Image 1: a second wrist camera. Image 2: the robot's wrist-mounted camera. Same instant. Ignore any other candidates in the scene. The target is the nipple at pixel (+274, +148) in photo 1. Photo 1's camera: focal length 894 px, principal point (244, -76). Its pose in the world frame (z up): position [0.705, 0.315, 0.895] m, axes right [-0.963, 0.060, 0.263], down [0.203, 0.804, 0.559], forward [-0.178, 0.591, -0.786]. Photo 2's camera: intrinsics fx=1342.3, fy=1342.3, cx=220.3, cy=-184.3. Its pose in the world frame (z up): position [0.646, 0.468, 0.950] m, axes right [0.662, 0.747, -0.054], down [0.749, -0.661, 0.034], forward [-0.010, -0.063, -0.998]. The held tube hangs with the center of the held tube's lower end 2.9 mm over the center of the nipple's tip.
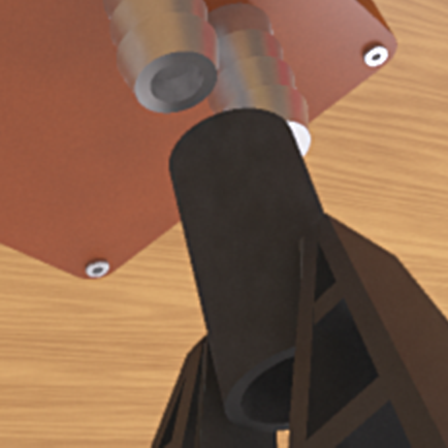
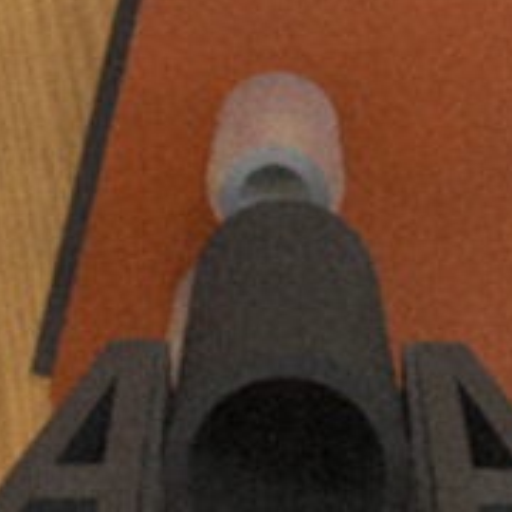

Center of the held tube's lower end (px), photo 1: (231, 153)
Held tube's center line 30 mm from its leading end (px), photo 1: (285, 325)
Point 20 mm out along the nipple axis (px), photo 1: (312, 249)
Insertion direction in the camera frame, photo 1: [-0.26, -0.56, 0.79]
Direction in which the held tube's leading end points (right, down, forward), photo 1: [-0.25, -0.56, 0.79]
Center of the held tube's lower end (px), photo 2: (285, 289)
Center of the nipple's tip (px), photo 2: (274, 199)
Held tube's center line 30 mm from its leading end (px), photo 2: (286, 423)
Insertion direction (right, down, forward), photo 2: [0.05, -0.03, 1.00]
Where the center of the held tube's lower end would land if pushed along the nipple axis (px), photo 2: (285, 279)
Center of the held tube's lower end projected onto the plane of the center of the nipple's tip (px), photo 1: (227, 139)
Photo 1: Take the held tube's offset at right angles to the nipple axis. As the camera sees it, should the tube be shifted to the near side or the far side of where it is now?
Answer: the far side
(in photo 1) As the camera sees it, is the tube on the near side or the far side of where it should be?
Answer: the near side
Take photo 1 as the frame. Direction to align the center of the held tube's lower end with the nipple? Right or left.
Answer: Right
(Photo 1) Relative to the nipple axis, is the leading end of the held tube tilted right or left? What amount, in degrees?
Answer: Right, 1 degree
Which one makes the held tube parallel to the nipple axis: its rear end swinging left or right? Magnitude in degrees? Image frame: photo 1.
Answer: Right, 1 degree
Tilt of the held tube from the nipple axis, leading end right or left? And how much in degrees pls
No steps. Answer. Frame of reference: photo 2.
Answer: Left, 1 degree
